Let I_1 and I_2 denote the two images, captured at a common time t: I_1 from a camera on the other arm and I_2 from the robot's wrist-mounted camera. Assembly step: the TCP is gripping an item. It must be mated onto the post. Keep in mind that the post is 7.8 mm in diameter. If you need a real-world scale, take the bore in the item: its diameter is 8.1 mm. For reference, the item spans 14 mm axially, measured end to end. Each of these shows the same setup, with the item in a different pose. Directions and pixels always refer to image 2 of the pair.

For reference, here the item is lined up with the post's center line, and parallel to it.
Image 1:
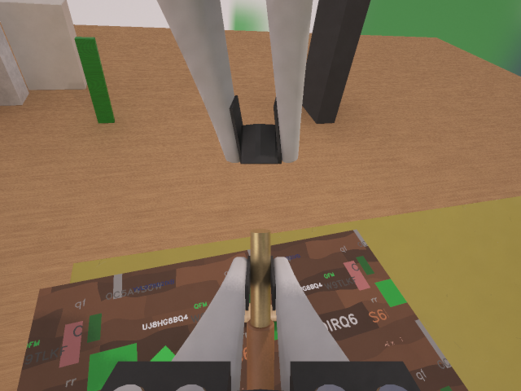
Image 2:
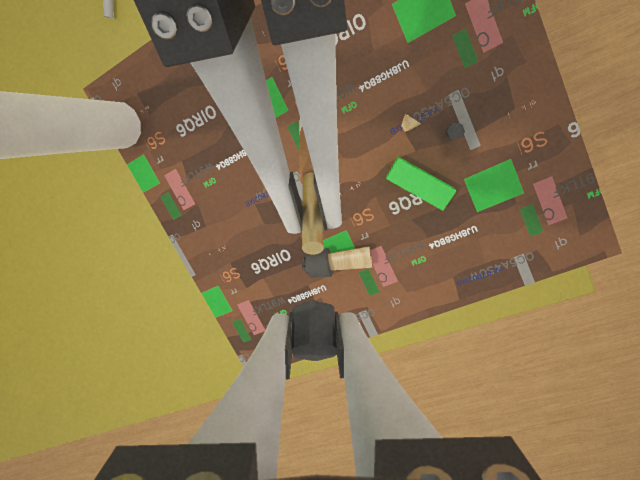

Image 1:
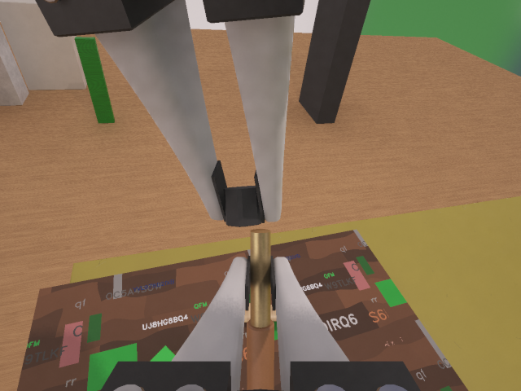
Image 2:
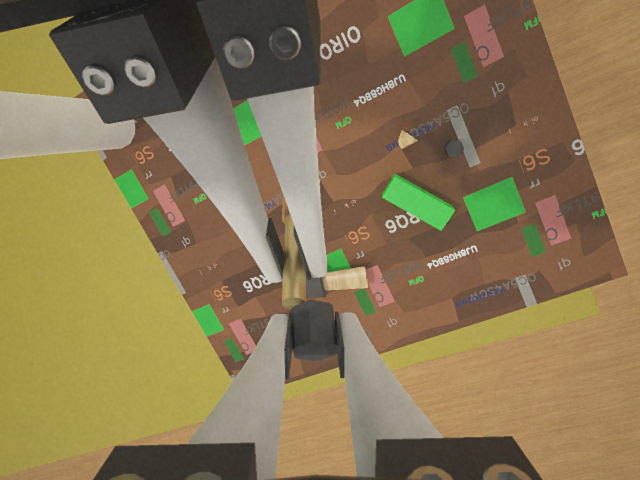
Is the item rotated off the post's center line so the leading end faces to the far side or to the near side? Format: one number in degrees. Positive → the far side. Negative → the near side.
+1.3
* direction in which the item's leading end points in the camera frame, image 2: [-0.08, -0.77, 0.63]

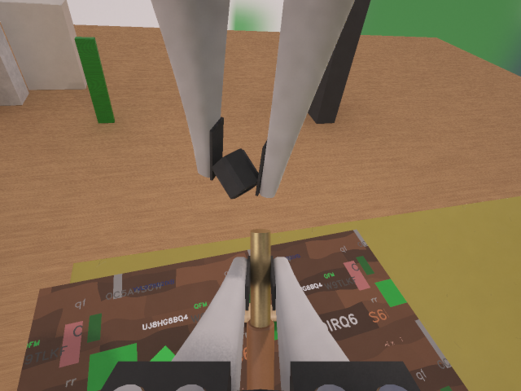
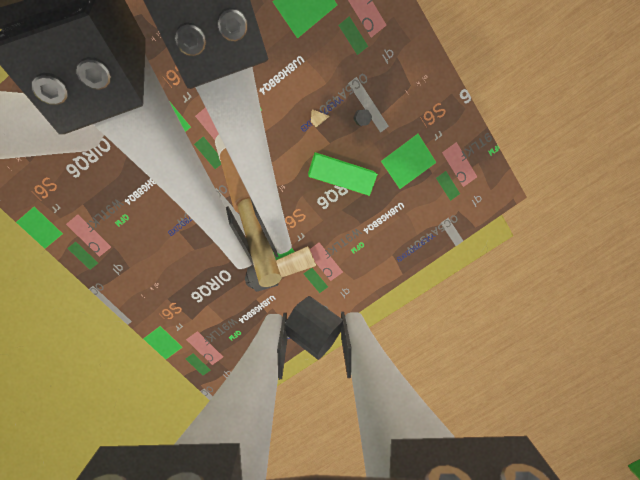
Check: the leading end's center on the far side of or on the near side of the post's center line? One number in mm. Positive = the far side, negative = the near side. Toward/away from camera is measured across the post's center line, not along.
-1
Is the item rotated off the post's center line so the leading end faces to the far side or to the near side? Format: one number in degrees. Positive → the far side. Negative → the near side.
-5.0
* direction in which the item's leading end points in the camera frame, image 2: [-0.79, -0.51, 0.34]

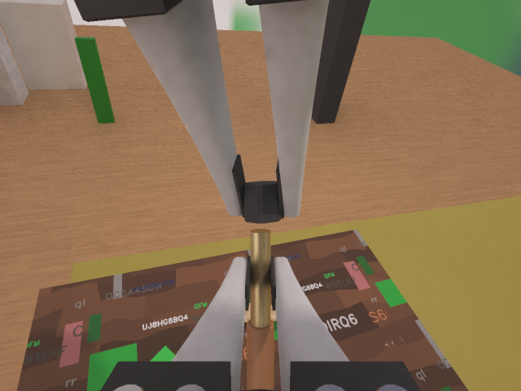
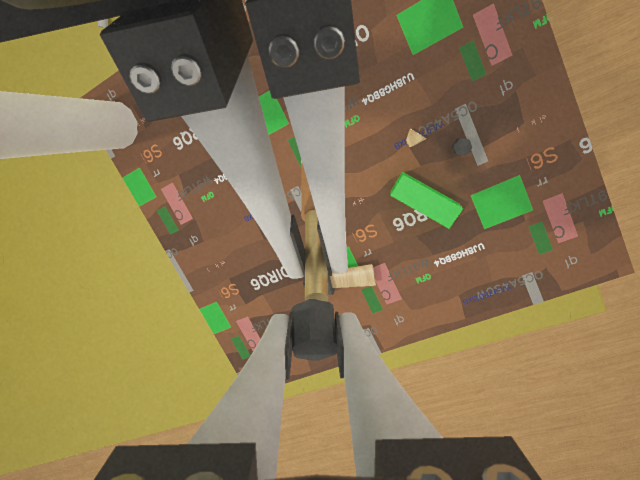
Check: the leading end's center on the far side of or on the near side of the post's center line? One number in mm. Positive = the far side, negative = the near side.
-1
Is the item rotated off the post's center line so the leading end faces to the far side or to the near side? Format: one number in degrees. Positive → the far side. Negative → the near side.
+3.6
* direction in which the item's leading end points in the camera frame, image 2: [-0.06, -0.75, 0.66]
